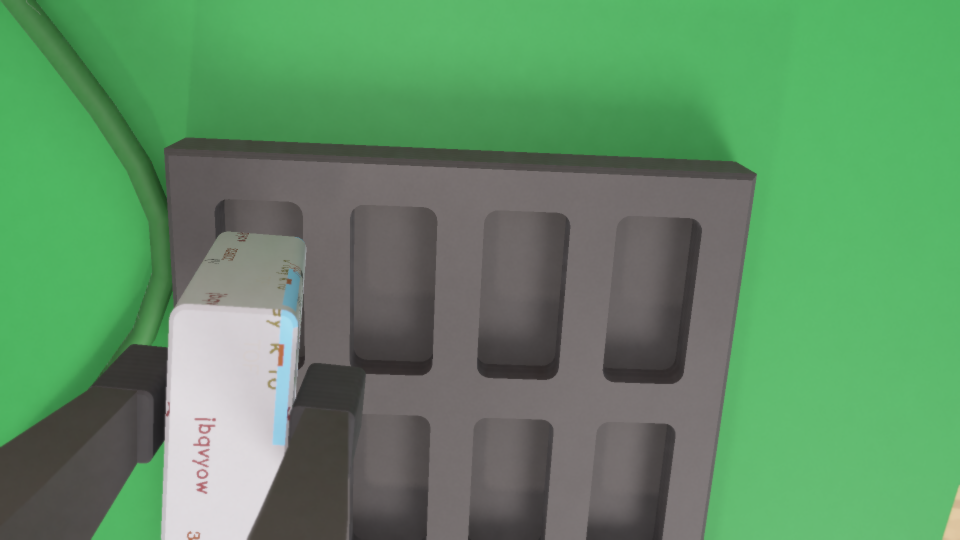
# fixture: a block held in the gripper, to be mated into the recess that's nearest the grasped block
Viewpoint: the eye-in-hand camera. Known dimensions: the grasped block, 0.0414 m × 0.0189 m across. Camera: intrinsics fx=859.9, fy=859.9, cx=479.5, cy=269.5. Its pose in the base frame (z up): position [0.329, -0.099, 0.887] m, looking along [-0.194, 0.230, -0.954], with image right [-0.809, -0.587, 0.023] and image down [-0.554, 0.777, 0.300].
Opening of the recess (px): [261, 288]
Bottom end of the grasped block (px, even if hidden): [256, 326]
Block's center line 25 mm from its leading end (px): [246, 365]
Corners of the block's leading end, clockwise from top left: [219, 233], [303, 240], [291, 412], [211, 409]
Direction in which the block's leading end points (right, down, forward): [-0.17, -0.24, 0.96]
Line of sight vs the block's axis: 17.9°
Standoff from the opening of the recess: 19.8 mm
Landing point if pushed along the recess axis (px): [275, 296]
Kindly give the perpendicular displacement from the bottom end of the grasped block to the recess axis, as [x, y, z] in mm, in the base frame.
[3.9, 0.2, 0.0]
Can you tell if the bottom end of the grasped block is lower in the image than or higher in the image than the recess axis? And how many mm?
Lower, 2.1 mm
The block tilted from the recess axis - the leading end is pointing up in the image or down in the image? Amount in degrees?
Down, 3.5°
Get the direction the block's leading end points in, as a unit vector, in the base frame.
[0.08, 0.13, -0.99]
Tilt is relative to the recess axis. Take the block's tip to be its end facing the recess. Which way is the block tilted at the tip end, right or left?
Left
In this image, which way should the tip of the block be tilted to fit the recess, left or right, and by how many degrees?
Right, 8.4 degrees
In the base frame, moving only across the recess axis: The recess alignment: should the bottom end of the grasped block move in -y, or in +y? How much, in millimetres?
+y, 0.2 mm
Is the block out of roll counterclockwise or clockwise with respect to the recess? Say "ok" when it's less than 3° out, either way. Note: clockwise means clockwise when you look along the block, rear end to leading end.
Clockwise
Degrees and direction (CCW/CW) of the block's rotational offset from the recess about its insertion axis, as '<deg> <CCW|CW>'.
4.3 CW
